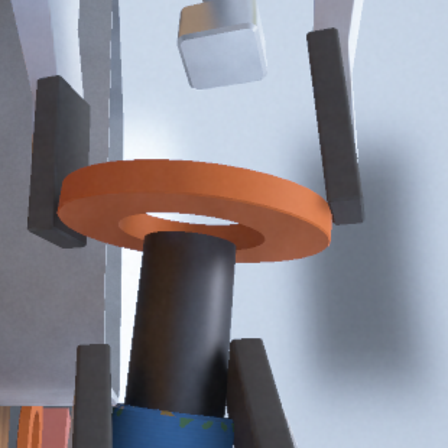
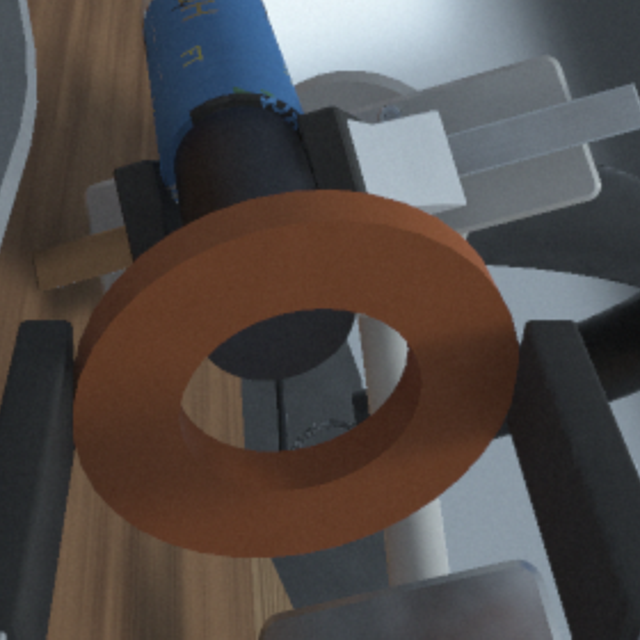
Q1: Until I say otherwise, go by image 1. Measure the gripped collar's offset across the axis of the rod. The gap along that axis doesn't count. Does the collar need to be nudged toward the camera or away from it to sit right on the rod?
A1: Away from it
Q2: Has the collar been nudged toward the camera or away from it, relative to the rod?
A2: Toward it
